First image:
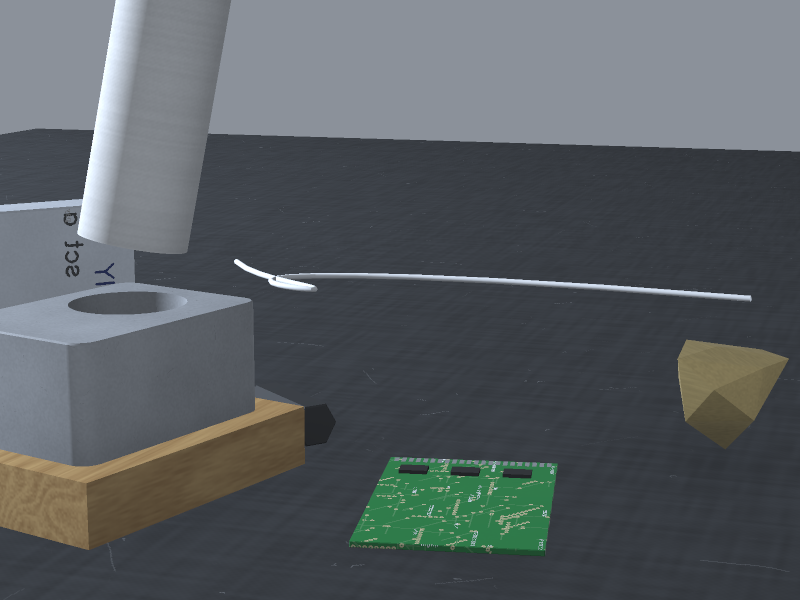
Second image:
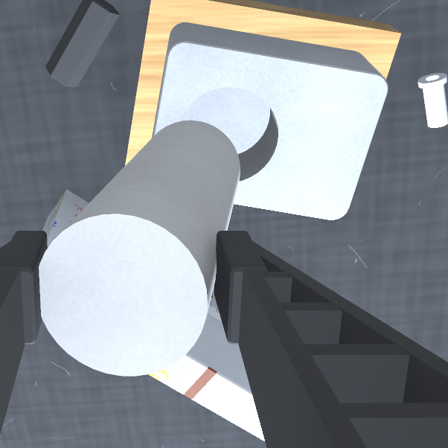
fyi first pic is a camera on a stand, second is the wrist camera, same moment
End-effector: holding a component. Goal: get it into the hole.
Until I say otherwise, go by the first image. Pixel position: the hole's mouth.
(127, 302)
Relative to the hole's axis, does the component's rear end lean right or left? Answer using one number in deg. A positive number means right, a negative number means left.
11.3
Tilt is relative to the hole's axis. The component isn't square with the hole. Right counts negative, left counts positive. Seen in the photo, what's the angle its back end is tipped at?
-11.3°
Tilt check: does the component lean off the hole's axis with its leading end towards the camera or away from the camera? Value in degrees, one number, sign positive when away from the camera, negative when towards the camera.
-1.2
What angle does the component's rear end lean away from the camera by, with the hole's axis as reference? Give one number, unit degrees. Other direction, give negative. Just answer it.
1.2
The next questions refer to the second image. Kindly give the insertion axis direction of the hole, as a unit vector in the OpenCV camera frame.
[0.07, -0.47, 0.88]
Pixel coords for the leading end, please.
(190, 170)
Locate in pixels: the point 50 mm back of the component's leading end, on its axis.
(164, 216)
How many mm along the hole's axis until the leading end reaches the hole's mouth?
15 mm
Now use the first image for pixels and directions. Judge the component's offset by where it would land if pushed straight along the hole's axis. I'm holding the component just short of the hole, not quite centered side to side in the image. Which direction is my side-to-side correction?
Leftward.
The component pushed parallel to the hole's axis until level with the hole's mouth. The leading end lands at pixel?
(134, 293)
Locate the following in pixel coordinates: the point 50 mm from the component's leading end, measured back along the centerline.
(163, 62)
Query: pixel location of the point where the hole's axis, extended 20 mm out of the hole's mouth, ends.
(125, 229)
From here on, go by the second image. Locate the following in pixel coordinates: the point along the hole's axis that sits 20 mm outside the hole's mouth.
(231, 159)
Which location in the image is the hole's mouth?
(227, 136)
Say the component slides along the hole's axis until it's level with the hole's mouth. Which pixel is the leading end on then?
(190, 153)
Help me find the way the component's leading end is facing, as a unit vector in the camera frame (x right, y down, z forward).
[0.20, -0.33, 0.92]
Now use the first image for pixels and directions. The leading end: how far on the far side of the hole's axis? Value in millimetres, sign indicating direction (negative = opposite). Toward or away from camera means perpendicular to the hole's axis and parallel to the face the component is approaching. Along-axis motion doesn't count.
13
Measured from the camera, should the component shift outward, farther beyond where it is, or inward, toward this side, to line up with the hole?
Inward
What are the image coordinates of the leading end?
(132, 242)
